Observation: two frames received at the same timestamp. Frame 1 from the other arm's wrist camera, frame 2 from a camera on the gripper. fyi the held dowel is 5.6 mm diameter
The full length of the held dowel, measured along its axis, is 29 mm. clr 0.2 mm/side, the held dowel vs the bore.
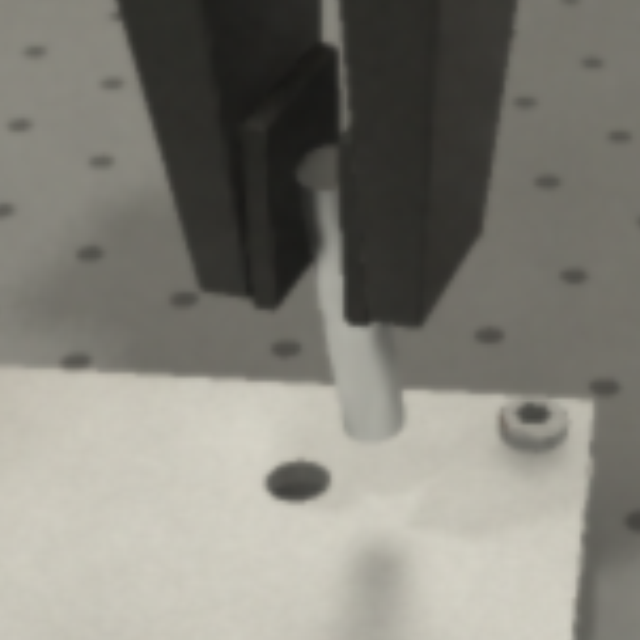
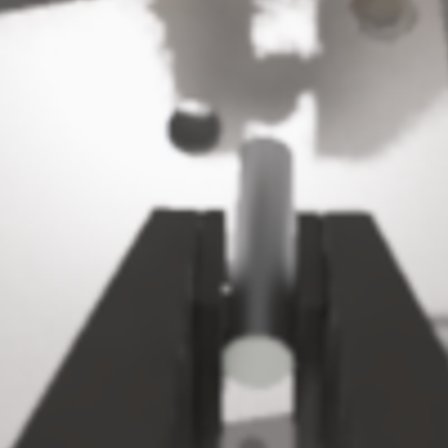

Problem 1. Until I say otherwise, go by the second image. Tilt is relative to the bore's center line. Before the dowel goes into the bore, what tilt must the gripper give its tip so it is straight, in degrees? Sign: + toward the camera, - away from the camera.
-11°
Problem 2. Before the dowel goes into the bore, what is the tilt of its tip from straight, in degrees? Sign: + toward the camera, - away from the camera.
+11°
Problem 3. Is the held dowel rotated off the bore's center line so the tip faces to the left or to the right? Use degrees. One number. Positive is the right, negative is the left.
0
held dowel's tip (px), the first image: (374, 419)
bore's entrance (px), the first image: (298, 481)
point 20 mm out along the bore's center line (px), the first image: (286, 297)
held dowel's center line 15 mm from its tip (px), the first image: (353, 297)
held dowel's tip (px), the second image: (266, 158)
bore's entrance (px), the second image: (192, 130)
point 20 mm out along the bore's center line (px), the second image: (181, 216)
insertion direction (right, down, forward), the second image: [-0.05, -0.27, 0.96]
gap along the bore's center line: 8.1 mm
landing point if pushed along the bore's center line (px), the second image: (267, 126)
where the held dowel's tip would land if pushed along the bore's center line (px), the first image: (377, 491)
